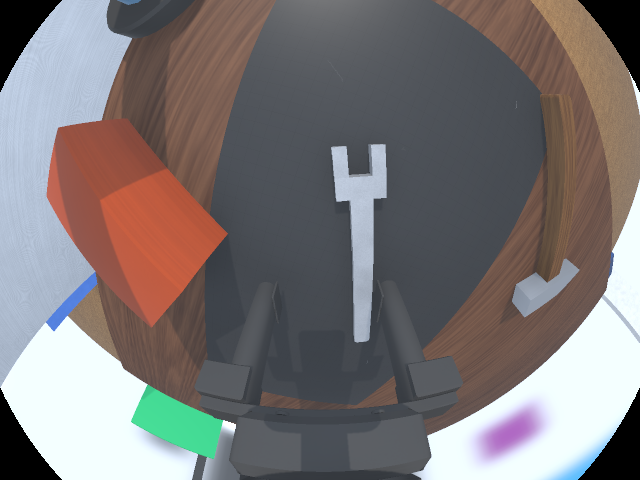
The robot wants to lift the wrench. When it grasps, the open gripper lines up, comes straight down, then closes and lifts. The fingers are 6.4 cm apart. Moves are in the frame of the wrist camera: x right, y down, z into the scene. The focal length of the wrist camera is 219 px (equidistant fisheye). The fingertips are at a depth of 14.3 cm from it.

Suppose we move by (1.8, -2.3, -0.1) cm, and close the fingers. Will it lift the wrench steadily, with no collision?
Yes

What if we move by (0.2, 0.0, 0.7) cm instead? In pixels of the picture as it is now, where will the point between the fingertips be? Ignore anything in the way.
(330, 292)

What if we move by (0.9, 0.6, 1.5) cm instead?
(339, 298)

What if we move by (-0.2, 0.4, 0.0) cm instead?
(324, 300)
